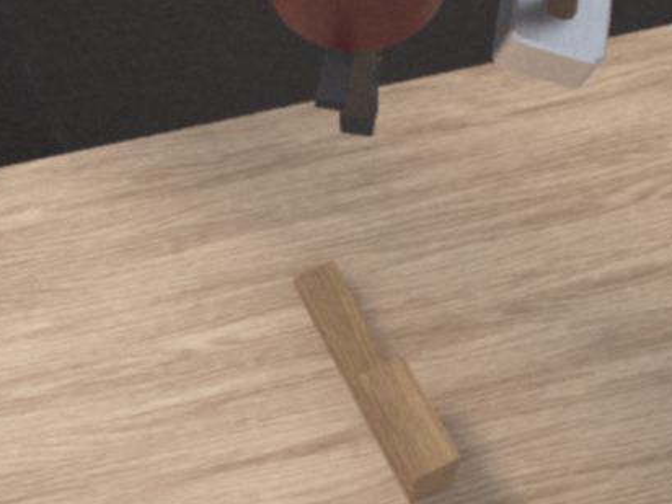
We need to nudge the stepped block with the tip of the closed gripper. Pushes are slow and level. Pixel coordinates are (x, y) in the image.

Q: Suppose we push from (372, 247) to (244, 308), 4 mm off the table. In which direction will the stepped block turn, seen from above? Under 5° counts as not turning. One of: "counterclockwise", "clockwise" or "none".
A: counterclockwise

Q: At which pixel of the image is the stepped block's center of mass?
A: (391, 407)

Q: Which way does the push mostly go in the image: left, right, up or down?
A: left
